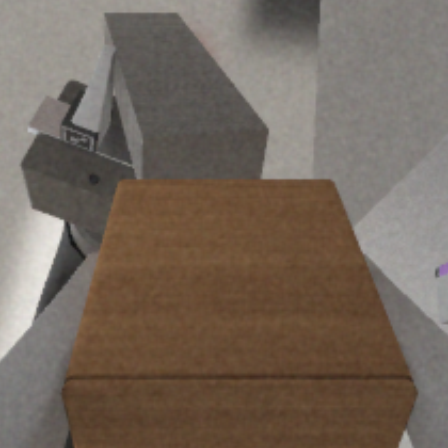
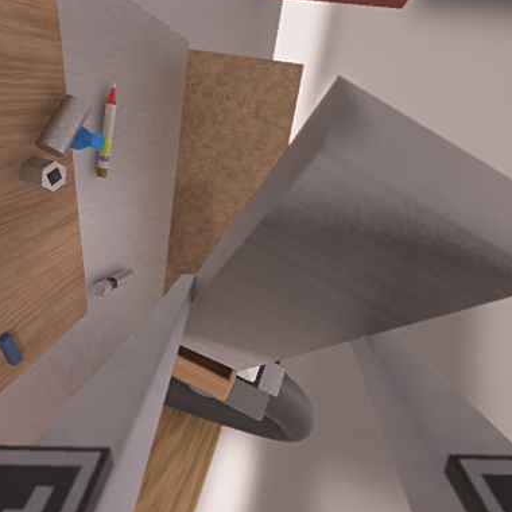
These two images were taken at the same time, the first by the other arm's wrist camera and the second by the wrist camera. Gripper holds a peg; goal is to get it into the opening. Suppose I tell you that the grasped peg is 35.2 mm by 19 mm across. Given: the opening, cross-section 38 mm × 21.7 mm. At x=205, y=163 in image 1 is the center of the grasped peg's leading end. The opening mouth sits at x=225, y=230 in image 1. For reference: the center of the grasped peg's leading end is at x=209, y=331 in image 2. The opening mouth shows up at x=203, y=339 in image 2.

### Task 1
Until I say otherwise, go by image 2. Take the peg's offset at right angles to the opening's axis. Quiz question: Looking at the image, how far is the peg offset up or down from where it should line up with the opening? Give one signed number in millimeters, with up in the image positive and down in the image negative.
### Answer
-5 mm
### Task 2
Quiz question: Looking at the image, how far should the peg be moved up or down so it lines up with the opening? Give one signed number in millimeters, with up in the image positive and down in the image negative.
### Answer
+5 mm
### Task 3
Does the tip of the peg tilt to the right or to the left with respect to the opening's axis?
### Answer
left
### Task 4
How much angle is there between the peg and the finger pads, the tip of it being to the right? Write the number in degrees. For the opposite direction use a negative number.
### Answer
-22
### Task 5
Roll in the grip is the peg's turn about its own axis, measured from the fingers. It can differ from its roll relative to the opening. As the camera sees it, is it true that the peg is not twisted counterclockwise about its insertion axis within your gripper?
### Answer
Yes
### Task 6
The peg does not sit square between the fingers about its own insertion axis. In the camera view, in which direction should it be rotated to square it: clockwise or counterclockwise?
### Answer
Counterclockwise
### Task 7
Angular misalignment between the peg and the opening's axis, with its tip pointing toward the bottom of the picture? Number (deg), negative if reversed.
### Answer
-6
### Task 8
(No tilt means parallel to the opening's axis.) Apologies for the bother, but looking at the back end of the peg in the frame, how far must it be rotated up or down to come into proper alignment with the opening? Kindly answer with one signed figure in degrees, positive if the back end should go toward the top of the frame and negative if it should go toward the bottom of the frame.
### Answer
+6°
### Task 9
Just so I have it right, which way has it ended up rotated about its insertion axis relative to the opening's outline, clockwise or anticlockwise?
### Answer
Anticlockwise
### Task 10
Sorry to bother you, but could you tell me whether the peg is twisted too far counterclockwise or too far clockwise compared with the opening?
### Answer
Counterclockwise
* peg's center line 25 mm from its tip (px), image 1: x=184, y=120
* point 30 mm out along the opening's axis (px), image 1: x=221, y=153
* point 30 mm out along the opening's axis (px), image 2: x=204, y=319
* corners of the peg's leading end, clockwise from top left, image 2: x=182, y=293, x=251, y=326, x=238, y=371, x=161, y=336
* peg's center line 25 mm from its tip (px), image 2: x=228, y=317
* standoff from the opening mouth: 31 mm
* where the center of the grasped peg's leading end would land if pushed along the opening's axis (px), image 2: x=207, y=350
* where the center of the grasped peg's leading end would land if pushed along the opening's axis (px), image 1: x=205, y=243
